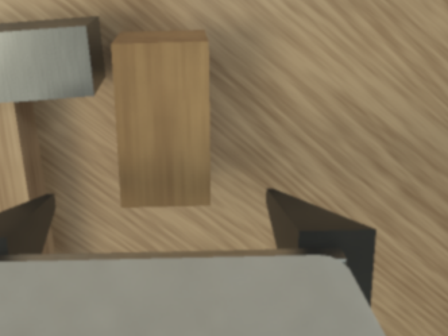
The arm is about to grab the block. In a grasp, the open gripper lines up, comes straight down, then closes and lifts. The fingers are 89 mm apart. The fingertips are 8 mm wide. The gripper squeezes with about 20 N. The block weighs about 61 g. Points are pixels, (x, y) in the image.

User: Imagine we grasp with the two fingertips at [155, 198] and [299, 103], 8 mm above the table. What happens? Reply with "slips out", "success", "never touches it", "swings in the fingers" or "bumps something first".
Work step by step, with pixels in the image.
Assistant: Way in: clear.
The fingers overlap it by 22 mm from their tips.
They meet a corner or a slope.
That's too steep for friction to hold.
Answer: slips out
